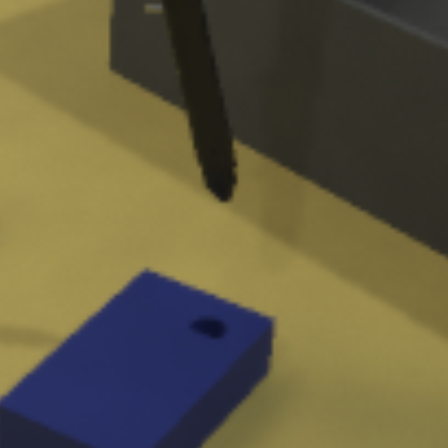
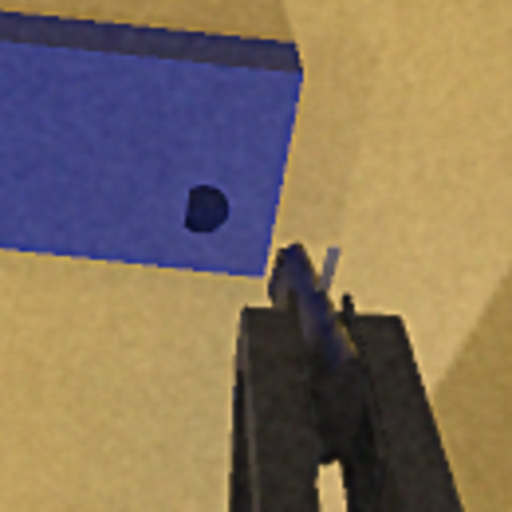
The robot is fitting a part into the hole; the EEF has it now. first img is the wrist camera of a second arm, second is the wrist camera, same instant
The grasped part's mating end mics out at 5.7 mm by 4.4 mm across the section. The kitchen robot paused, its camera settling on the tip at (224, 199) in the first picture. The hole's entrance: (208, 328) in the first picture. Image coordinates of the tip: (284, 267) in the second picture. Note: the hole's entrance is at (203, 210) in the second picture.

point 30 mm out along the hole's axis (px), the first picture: (222, 183)
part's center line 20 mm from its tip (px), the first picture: (201, 94)
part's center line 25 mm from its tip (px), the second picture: (301, 311)
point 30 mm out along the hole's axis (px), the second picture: (207, 322)
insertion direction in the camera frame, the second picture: [0.09, -0.54, 0.84]
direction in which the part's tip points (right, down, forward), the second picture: [0.11, -0.28, 0.95]
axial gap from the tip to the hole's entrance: 21.3 mm
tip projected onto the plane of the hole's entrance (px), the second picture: (273, 192)
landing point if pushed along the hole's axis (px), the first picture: (214, 299)
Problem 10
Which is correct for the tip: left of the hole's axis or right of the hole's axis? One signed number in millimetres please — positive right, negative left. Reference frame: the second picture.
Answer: 8.9
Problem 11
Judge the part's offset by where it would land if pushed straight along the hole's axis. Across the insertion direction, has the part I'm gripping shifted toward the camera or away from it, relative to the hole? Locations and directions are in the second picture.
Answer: It has shifted toward the camera.
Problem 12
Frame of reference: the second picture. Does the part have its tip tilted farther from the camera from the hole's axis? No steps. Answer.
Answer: yes
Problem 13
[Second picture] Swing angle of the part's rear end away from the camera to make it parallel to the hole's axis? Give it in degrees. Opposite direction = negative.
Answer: 17
